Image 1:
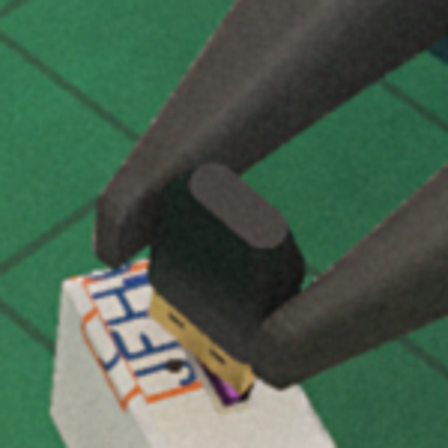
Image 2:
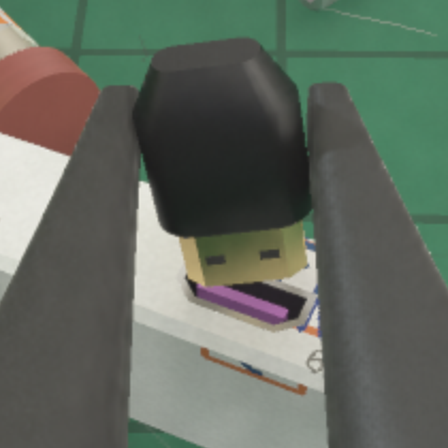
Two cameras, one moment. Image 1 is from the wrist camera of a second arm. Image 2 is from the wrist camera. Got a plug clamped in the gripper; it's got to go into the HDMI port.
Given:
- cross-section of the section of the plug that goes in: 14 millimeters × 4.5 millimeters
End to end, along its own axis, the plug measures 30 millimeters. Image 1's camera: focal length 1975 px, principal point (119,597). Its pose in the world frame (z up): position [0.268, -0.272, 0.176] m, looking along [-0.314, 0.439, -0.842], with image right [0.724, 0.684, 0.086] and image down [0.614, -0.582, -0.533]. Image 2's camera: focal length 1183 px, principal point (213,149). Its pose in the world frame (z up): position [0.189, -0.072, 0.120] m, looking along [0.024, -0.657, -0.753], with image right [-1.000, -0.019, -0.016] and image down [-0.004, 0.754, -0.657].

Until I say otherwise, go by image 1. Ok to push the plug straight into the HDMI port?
No. Swing the plug's upper end 14 deg away from the camera, pivoting on its tip. Twist it 24 deg clockwise, as seen from its upper end. Move the plug 1.3 mm right and 0.9 mm away from the camera. Then guide it straight in.
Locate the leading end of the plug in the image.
(206,342)
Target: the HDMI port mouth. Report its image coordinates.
(216,354)
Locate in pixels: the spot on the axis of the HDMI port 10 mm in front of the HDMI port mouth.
(228,296)
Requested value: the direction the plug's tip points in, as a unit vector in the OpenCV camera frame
[-0.06, 0.32, 0.95]
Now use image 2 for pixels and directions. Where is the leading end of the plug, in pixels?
(247,270)
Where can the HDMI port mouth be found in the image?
(242,294)
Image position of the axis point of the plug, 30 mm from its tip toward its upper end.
(206,57)
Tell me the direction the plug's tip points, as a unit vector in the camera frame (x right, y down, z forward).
[0.16, 0.78, 0.60]
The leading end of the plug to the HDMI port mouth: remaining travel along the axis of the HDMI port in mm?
2.7 mm
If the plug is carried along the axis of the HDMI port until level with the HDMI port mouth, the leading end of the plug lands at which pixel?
(247,284)
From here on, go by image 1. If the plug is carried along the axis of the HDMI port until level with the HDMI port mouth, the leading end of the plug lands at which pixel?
(203,358)
